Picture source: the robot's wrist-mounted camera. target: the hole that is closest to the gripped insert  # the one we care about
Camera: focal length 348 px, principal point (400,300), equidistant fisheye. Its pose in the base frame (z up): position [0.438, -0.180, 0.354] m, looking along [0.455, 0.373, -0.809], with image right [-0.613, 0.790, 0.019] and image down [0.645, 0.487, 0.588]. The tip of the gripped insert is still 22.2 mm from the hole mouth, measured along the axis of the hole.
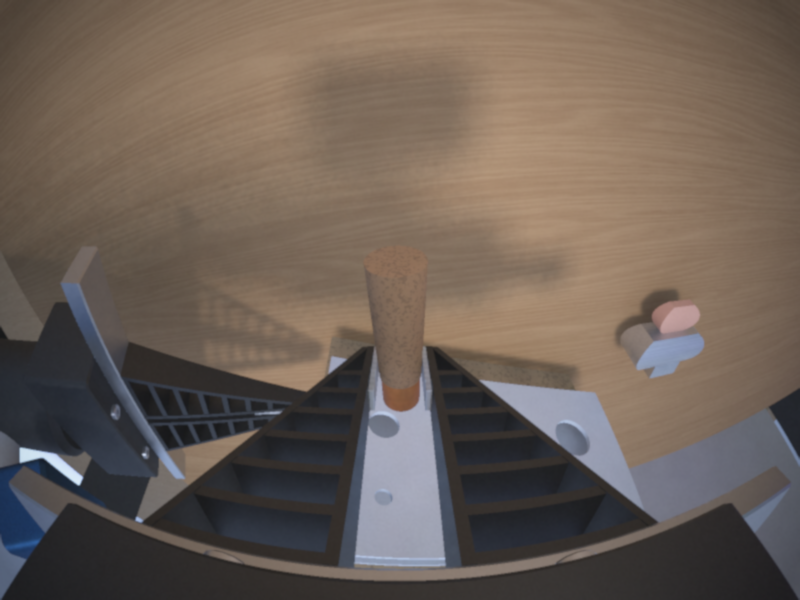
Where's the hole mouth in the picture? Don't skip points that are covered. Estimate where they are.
(384,424)
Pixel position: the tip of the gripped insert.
(401,397)
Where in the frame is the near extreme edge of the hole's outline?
(378,436)
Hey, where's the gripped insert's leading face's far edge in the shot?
(406,385)
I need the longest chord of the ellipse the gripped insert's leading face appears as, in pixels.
35
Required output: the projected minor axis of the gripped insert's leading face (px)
27
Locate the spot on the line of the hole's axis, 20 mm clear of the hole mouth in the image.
(398,389)
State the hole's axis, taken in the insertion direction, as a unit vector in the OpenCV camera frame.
[-0.25, 0.79, 0.57]
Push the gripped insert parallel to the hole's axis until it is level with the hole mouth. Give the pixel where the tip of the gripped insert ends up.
(384,436)
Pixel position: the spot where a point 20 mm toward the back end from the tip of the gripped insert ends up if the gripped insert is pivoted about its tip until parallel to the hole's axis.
(421,349)
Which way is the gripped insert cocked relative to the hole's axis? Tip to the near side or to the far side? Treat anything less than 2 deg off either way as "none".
far side
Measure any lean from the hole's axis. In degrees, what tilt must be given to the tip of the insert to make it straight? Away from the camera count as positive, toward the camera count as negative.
-5°
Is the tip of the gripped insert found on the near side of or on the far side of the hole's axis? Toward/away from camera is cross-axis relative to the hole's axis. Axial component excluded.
near side
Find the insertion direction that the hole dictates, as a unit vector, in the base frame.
[0.92, 0.39, 0.00]
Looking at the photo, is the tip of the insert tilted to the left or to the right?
To the right.
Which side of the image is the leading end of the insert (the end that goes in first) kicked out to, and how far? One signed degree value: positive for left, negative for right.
-15°
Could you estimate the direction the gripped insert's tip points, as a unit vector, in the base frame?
[0.77, 0.64, 0.00]
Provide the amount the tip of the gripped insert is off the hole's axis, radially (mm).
5.0
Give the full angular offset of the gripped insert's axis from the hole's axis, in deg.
16
